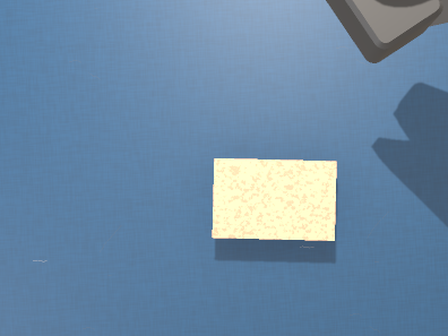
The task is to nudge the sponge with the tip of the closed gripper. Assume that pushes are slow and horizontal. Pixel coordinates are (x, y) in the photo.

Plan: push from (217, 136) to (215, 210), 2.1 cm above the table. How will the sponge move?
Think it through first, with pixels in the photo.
In the photo, it goes mostly down.
The center of mass is at (274, 198).
The push's line passes left of the center of mass.
Pushing down, left of the center of mass, turns it counterclockwise.
Answer: It slides, and turns counterclockwise by about 35° (seen from above).
